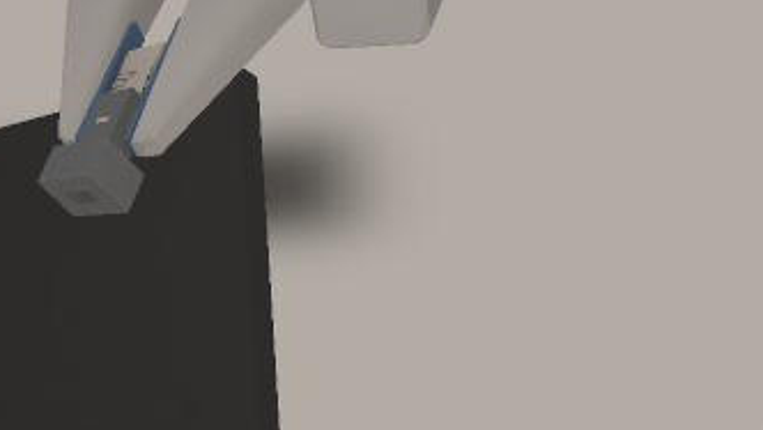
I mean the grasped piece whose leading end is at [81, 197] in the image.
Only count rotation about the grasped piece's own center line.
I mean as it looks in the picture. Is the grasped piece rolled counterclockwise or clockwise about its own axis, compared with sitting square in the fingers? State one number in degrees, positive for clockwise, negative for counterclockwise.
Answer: -14
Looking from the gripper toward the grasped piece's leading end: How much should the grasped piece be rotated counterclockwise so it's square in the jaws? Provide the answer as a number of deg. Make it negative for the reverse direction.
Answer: 14
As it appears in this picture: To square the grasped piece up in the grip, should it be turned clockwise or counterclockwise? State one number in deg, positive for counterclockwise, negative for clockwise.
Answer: -14
